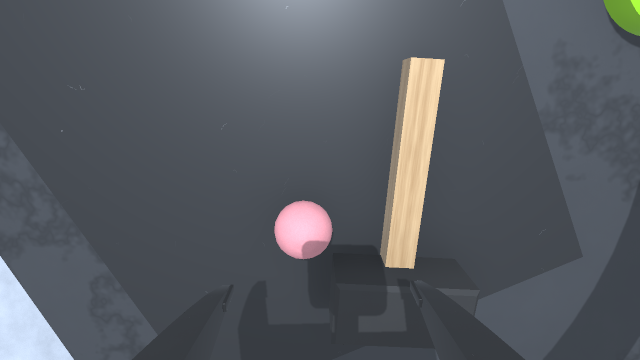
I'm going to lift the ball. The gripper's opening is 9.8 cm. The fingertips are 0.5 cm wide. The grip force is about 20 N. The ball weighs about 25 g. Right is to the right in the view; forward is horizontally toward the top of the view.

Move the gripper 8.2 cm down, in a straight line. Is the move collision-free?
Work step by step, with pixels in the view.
Path of the gripper's tip: (322, 286) to (320, 227)
Height above the table: 8.7 cm to 0.5 cm
After 6.6 cm, a finger hits the mallet at (388, 237).
Answer: No

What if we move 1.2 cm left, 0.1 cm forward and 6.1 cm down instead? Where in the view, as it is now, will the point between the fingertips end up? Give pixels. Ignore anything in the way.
(304, 237)

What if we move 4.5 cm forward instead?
(322, 211)
